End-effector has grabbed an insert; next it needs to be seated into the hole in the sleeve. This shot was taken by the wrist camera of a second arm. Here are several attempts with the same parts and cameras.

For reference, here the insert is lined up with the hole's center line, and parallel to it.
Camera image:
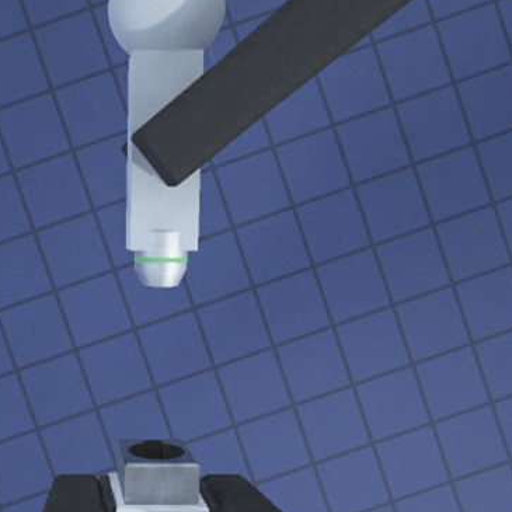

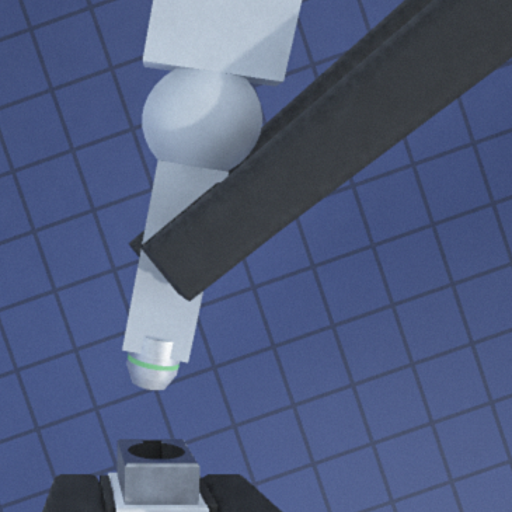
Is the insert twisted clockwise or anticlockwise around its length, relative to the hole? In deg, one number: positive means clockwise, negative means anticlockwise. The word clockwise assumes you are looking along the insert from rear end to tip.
8.1
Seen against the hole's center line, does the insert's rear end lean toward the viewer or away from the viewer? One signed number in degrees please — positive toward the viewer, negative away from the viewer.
5.0
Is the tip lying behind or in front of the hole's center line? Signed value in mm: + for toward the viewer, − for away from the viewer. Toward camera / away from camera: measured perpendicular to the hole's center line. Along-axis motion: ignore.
0.3
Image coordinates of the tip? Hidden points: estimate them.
(148, 384)
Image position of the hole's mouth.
(156, 450)
